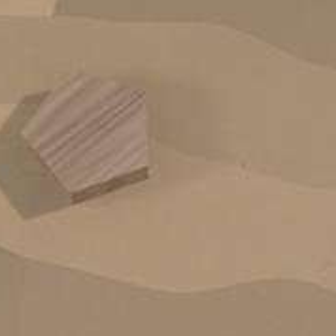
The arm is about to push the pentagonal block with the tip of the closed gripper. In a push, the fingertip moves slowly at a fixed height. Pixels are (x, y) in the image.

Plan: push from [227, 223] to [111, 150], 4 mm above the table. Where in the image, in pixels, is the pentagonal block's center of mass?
[91, 136]

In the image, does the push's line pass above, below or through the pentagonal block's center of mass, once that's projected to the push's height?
Through it

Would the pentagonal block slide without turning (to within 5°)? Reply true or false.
true
